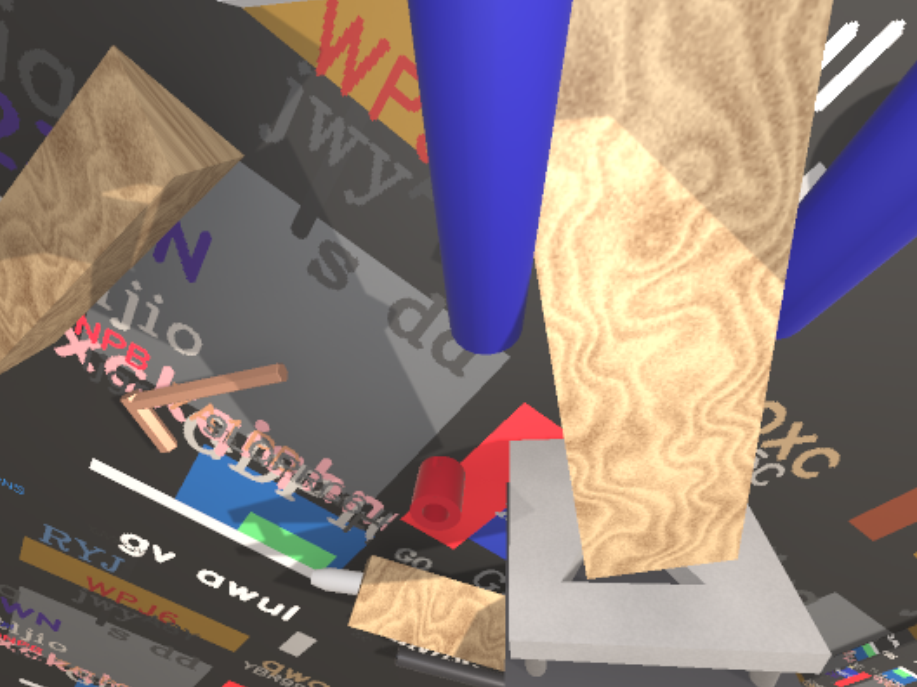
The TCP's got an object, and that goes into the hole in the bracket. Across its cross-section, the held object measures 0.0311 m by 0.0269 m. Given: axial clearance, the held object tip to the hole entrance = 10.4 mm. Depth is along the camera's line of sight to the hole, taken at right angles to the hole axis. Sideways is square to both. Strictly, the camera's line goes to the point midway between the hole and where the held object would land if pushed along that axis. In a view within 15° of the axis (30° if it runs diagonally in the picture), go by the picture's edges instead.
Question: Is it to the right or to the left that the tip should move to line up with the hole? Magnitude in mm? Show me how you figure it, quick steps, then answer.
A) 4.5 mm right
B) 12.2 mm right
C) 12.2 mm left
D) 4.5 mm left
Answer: Tip at [646, 535], hole at [624, 550]
Gap along the axis ≈ 10.4 mm
Pushed straight in, it lands at [642, 563]
Its miss has a component of 19.9 px to the right
Scale that way ≈ 4.45 px/mm
Offset = 19.9 / 4.45 = 4.5 mm
Answer: D
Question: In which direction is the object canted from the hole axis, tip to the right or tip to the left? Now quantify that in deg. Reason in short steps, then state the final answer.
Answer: Tip at [646, 535]
50 mm back along its center line: [642, 357]
If it were straight, that would be at [678, 341]
The difference has a component of 33.3 px to the left
At about 6.43 px/mm, that's 33.3 / 6.43 = 5.2 mm
Its tail end leans asin(5.2 / 50) = 6° that way, so its tip points to the right
Answer: 6 deg right
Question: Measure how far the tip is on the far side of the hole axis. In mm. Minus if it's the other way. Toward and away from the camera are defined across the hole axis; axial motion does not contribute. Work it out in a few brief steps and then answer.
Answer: Tip at [646, 535], hole at [624, 550]
Gap along the axis ≈ 10.4 mm
Pushed straight in, it lands at [642, 563]
Its miss has a component of 8.3 px nearer to the camera
Scale that way ≈ 3.22 px/mm
Offset = 8.3 / 3.22 = 2.6 mm
Answer: -2.6
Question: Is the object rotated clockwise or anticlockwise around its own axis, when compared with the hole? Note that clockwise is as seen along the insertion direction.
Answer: anticlockwise
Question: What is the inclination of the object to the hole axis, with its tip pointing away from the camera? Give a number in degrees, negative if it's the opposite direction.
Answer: 6
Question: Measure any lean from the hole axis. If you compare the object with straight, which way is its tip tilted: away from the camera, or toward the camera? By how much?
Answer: Away from the camera, 6 degrees
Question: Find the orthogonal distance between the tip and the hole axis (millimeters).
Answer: 5.2
